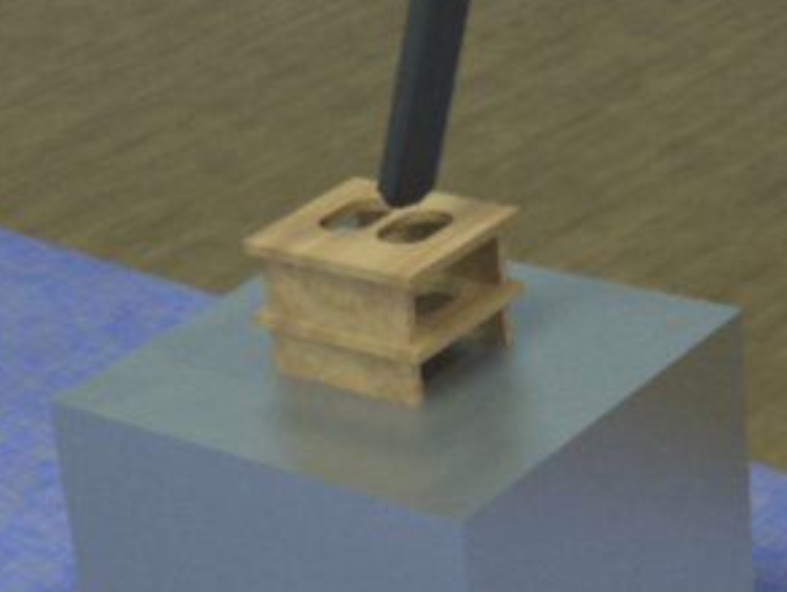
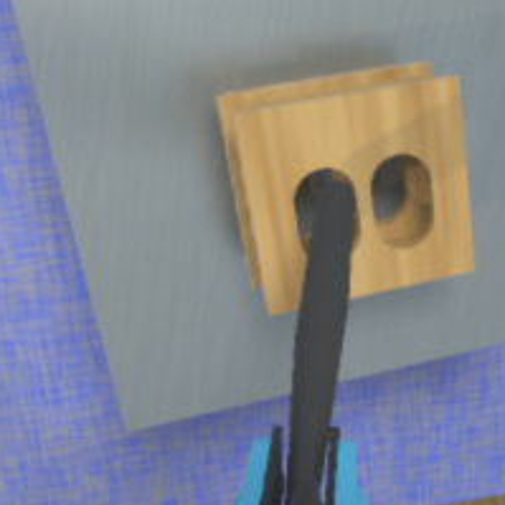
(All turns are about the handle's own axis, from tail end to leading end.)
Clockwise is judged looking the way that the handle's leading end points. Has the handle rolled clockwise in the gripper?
yes
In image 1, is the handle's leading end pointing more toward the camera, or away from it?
away
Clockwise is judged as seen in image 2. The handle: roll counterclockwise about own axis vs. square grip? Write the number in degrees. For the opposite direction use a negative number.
-9
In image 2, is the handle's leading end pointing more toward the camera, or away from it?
away
